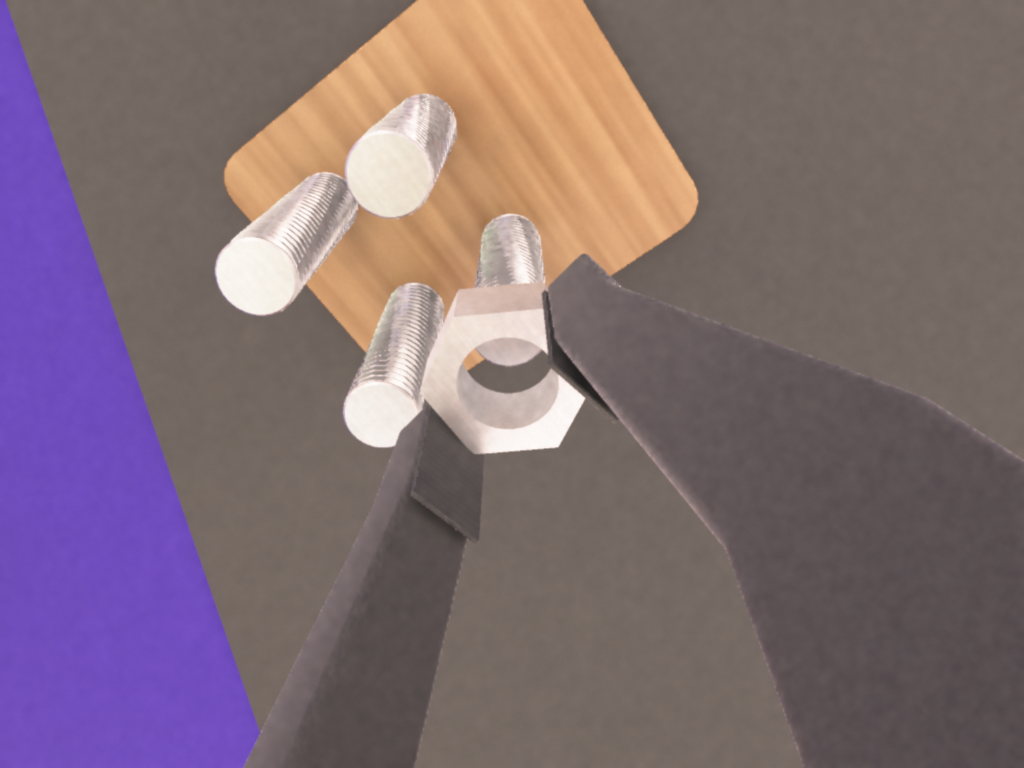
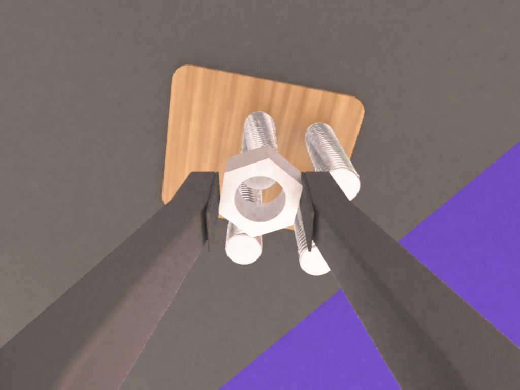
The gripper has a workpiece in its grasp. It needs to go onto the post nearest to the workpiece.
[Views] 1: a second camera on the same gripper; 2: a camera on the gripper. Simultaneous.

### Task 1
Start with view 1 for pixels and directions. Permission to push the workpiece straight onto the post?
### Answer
Yes. It's lined up and straight, so push it straight on.
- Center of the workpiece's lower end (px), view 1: (508, 351)
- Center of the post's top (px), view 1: (508, 331)
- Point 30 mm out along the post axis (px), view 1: (505, 435)
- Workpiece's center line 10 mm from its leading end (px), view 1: (507, 384)
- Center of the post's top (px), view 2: (259, 172)
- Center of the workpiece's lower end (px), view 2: (259, 182)
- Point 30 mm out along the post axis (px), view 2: (259, 227)
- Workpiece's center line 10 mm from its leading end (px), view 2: (259, 199)
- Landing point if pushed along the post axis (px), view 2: (259, 172)
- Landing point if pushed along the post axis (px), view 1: (508, 332)
